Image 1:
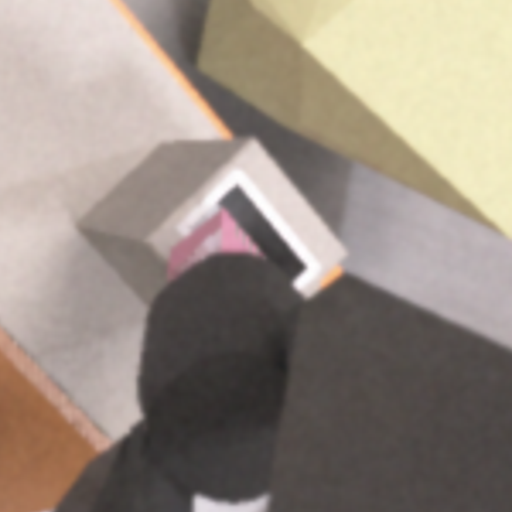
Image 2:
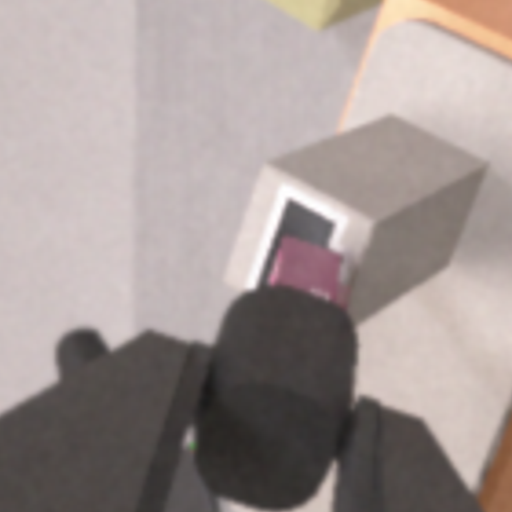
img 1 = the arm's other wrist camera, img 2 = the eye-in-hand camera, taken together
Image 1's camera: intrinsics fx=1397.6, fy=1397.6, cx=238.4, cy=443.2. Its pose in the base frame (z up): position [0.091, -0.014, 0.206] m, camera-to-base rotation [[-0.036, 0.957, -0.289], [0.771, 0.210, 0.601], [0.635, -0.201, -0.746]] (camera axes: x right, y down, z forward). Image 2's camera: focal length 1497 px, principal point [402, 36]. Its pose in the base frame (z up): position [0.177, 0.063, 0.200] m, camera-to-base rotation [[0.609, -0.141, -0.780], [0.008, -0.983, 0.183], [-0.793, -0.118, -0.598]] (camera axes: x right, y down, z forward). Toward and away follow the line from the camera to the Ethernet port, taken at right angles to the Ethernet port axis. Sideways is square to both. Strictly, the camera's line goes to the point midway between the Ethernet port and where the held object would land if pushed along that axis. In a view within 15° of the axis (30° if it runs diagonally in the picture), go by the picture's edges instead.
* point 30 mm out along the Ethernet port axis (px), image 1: [364, 269]
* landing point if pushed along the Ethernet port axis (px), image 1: [217, 266]
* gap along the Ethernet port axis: 6 mm
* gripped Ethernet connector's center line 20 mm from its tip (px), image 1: [233, 354]
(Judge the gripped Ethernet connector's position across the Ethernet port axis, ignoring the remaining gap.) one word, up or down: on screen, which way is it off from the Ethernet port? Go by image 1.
down
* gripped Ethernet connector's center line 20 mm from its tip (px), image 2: [280, 374]
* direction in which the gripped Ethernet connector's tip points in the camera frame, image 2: [0.02, -0.26, 0.97]
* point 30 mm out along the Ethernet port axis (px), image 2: [150, 328]
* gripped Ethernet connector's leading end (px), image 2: [297, 289]
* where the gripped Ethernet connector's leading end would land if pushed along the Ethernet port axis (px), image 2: [320, 276]
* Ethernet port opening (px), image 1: [249, 248]
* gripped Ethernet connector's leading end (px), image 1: [234, 270]
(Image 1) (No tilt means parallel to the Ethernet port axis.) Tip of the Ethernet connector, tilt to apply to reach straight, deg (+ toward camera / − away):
14.0°
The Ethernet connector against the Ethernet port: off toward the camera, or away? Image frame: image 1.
toward the camera
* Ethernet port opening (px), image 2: [296, 253]
